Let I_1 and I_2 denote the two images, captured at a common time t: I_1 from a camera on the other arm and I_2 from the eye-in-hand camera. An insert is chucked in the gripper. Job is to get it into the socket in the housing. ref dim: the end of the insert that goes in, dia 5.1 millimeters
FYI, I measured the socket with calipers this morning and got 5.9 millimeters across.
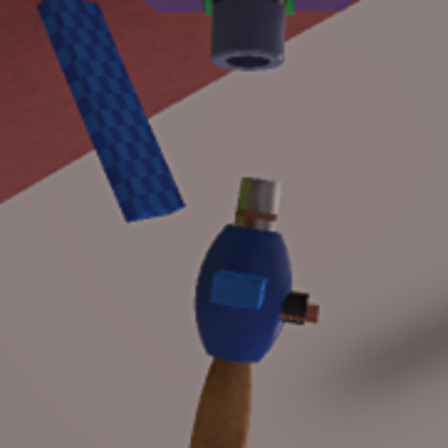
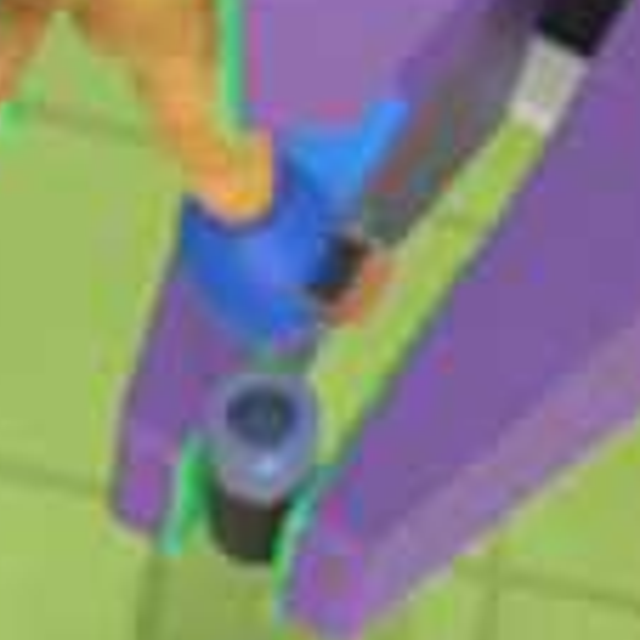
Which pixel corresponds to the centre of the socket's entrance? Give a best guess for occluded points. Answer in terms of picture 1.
[247, 62]

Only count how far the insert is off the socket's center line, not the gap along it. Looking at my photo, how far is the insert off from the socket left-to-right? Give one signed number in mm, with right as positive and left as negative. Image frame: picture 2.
+2.3 mm

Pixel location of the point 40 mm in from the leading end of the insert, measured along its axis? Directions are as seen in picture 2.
[185, 62]

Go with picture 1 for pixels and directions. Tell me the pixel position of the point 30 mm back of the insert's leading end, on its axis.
[223, 413]

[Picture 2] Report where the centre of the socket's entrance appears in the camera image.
[262, 413]

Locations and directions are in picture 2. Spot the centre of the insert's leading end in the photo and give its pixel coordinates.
[295, 331]

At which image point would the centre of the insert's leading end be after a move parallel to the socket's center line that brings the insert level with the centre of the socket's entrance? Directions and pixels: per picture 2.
[290, 415]

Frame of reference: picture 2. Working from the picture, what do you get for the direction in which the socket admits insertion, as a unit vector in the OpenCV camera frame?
[-0.02, 0.39, 0.92]

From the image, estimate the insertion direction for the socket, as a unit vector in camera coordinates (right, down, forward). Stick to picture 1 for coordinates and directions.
[0.00, -0.98, 0.18]

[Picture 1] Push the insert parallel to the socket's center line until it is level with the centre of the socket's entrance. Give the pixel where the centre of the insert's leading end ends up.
[263, 60]

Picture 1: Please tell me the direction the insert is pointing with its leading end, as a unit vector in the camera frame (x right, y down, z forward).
[0.16, -0.98, 0.07]

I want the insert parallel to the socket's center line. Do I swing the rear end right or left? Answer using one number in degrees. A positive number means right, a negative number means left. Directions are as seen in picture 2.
11

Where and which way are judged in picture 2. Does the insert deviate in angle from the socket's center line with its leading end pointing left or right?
right

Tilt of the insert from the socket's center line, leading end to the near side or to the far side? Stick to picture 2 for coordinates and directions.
far side

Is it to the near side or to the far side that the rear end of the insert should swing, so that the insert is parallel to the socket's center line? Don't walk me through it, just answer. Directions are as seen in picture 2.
far side

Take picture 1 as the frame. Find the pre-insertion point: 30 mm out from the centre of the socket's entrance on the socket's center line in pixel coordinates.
[245, 295]

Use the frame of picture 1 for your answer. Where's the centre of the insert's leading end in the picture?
[262, 179]

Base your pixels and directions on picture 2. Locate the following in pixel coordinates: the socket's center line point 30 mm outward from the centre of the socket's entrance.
[269, 240]

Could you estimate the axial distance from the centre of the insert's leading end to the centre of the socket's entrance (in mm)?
15.6 mm
